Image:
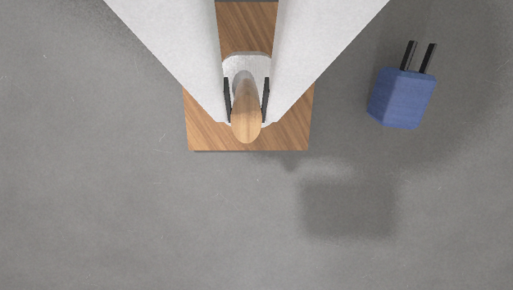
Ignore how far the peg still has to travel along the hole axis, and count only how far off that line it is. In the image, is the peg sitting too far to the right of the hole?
Yes
